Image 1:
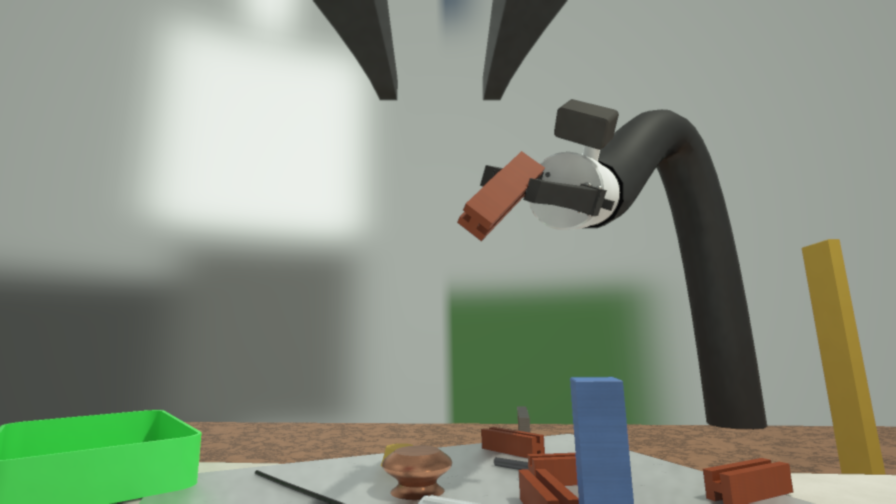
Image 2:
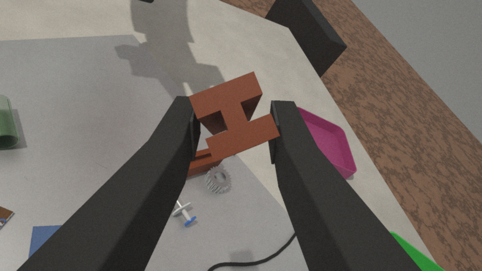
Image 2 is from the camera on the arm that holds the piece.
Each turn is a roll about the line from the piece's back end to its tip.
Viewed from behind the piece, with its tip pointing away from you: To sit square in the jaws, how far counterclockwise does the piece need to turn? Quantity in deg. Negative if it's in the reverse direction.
-24.0
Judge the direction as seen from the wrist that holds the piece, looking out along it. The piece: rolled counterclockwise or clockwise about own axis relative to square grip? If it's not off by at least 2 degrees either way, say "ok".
counterclockwise
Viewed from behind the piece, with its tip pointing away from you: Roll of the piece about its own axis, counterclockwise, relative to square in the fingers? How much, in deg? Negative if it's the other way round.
24.0
